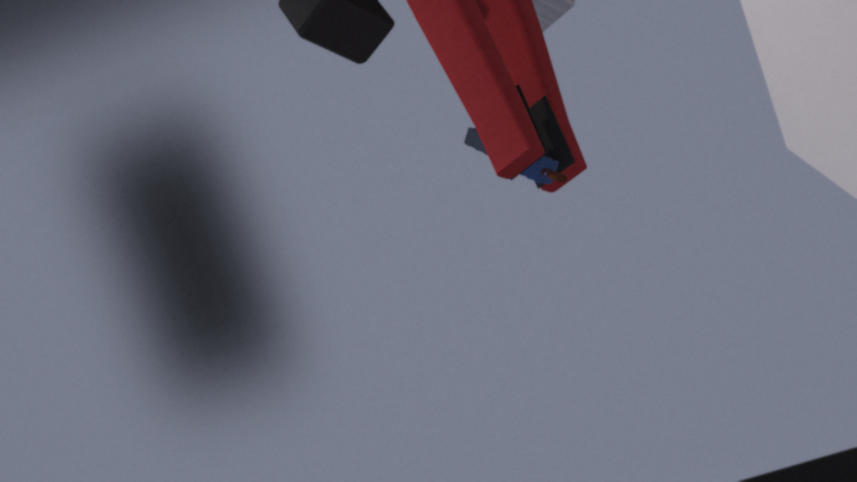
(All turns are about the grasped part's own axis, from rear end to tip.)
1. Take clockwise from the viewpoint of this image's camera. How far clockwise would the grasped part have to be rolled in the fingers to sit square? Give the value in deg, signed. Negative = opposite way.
8

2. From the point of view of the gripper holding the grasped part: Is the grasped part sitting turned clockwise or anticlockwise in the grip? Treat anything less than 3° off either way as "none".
clockwise
